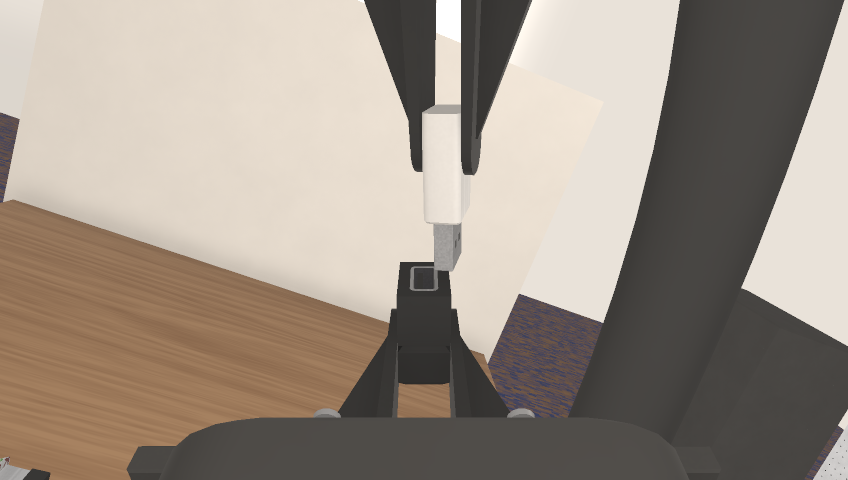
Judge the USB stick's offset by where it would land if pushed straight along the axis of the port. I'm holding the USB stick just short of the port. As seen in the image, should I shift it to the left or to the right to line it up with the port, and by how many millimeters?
To the left, 5.9 mm

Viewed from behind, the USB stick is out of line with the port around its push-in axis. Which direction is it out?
Clockwise

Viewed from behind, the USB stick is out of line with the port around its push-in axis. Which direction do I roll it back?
Counterclockwise
